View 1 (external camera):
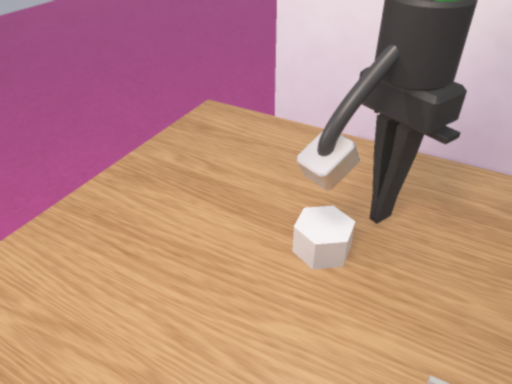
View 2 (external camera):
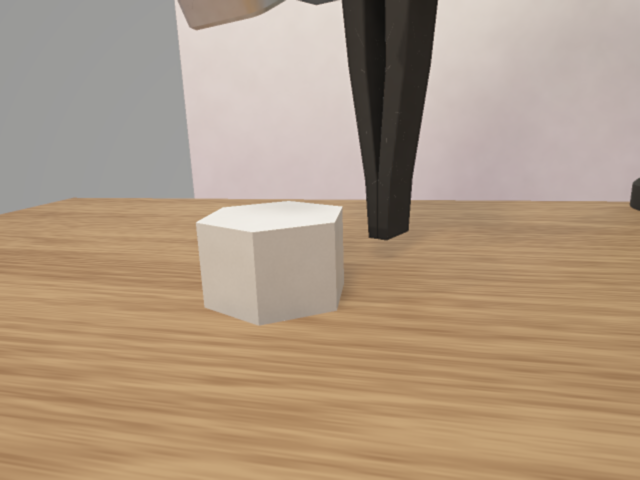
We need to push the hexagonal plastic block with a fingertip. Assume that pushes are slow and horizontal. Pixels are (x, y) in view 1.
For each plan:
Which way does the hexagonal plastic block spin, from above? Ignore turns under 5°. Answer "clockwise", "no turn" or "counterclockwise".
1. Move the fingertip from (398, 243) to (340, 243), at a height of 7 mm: no turn
